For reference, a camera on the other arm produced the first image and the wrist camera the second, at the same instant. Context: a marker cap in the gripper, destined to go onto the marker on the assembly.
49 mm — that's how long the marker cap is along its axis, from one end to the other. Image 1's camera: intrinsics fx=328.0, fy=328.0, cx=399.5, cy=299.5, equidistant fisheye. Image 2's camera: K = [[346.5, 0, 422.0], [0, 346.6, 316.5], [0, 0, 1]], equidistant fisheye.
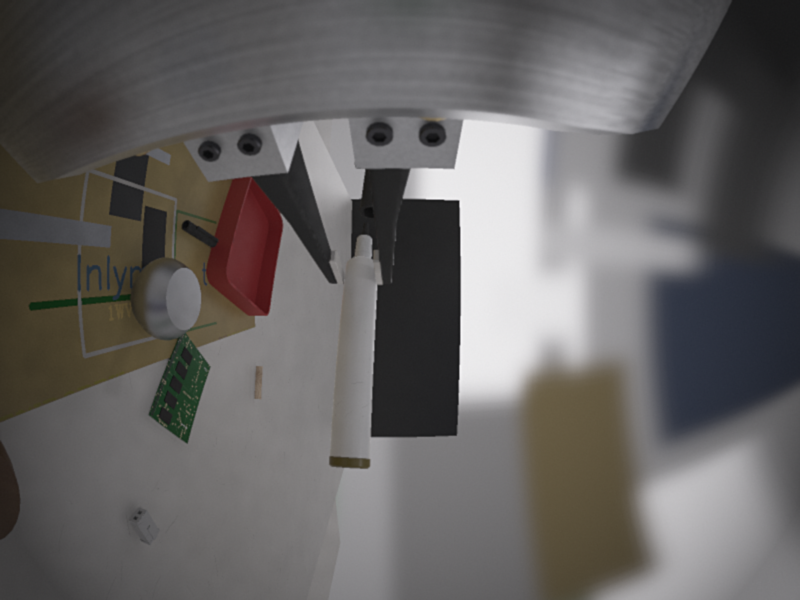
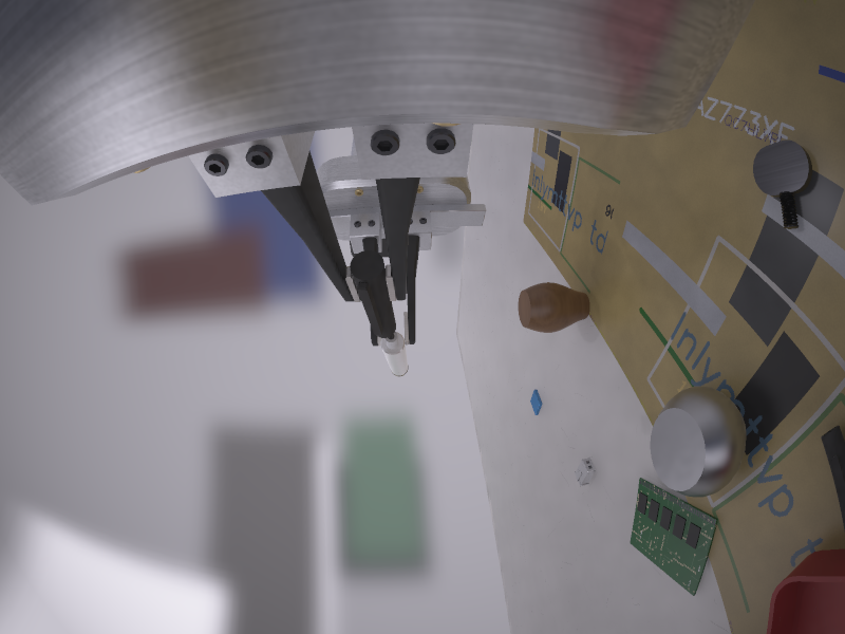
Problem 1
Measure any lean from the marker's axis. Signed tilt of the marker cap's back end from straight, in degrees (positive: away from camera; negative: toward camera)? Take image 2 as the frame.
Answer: +4°
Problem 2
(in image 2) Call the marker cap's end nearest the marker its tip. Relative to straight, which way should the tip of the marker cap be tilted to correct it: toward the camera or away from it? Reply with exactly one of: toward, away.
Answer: away
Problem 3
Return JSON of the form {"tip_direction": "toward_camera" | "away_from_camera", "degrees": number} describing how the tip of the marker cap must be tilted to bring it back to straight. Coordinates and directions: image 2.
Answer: {"tip_direction": "away_from_camera", "degrees": 4}
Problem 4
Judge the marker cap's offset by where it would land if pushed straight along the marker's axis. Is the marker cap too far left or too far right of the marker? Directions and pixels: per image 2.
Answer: left
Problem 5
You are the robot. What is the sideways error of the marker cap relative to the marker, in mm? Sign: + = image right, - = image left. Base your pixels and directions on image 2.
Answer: -1.6 mm
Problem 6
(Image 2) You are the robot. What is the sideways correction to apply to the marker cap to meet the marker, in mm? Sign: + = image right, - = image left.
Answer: +1.6 mm
